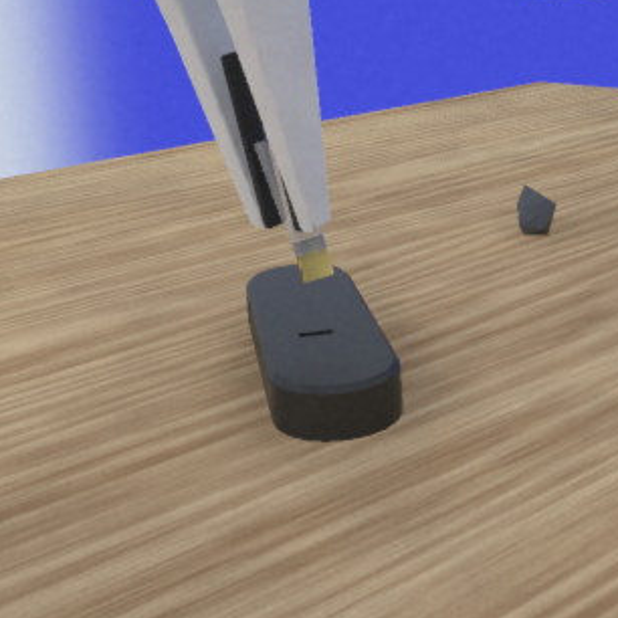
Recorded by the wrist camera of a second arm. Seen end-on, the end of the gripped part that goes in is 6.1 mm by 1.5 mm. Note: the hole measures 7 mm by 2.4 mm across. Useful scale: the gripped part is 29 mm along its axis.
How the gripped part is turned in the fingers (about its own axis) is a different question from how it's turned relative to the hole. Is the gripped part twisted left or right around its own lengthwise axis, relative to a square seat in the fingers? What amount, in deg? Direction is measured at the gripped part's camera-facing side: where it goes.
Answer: Unclear from this view: probably between 45 degrees left and 14 degrees left. A closer look or another angle would help.

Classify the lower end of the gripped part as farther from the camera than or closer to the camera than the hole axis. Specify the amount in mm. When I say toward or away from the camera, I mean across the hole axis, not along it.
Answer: 0.5 mm closer
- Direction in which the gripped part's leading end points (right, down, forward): [0.30, 0.95, -0.06]

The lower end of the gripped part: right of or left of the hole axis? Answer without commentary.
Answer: Right

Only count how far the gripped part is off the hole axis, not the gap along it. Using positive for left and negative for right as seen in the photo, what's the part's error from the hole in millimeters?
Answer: -1.4 mm

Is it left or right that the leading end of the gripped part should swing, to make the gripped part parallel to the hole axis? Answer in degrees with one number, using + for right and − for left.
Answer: -13
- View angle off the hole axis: 70 degrees
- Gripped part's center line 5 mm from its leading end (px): (311, 254)

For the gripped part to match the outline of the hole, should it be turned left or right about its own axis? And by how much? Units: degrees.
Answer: Unclear from this view: probably between 24 degrees left and 6 degrees right. A closer look or another angle would help.
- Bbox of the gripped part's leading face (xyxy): [304, 273, 334, 283]

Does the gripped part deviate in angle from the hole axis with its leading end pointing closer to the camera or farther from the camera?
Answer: Closer

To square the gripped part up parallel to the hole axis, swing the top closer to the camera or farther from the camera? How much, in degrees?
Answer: 17 degrees closer
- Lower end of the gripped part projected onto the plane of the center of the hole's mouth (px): (323, 333)
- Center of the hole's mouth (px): (316, 333)
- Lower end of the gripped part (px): (319, 278)
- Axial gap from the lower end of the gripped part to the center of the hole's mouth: 11.4 mm

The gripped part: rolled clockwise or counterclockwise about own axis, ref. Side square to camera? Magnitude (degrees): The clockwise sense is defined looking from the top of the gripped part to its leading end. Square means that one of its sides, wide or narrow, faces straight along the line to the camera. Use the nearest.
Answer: Hard to tell from this view: probably between 8 degrees counterclockwise and 39 degrees counterclockwise. I'd look again from closer, or from another side.
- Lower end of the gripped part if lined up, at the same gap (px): (312, 278)
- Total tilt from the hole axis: 21 degrees
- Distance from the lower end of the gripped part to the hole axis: 1.5 mm
